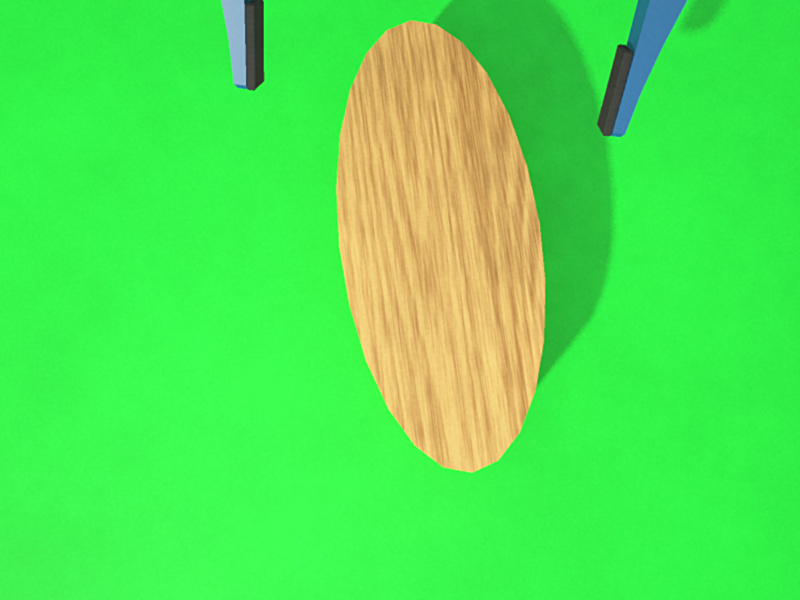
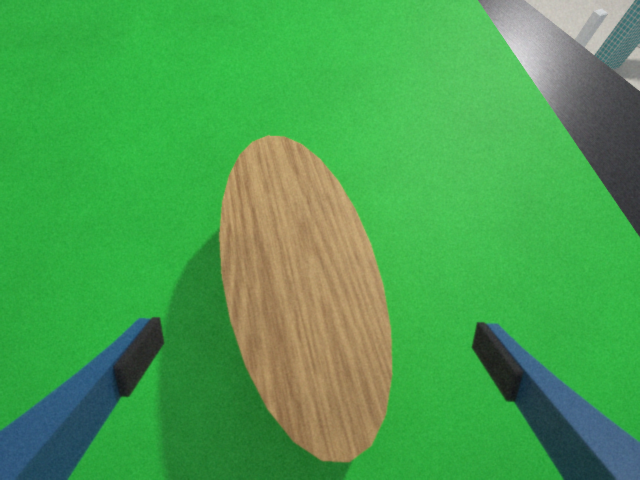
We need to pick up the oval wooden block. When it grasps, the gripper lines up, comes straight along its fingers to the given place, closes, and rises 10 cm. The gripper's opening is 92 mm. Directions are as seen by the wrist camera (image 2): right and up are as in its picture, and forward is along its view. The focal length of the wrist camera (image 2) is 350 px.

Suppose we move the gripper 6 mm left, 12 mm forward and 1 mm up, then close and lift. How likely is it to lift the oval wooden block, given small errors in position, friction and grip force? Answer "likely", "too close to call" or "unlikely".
too close to call
